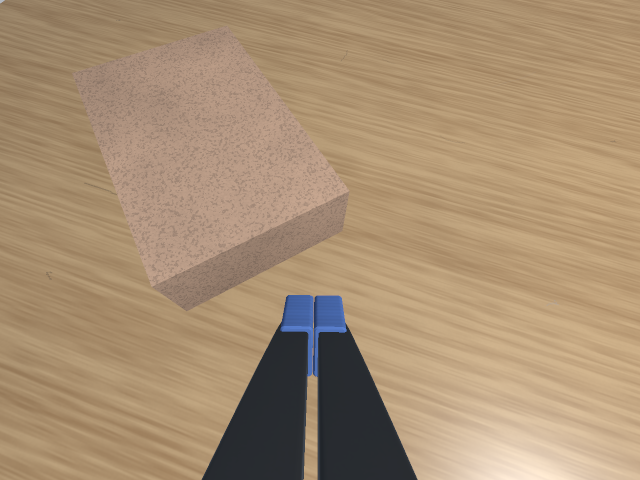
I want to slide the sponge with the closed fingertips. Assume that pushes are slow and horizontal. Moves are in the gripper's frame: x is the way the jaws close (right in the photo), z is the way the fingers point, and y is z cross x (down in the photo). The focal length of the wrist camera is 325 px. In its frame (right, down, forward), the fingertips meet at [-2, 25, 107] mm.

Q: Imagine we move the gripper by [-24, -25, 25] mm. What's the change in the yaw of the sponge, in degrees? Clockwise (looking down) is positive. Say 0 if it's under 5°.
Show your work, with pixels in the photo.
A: The push goes from [313, 317] to [250, 221].
In the photo, it goes mostly up.
The center of mass is at [209, 153]. Projected to the push's height, it's at [213, 163].
The push's line passes through the center of mass.
Pushing up, through the center of mass, slides it with almost no turn.
Answer: 0

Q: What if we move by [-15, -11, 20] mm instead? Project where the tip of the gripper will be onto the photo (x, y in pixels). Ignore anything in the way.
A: [274, 261]

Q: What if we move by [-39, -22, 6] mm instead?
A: [195, 245]

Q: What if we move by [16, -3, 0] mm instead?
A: [363, 309]

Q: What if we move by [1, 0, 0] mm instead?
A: [317, 317]
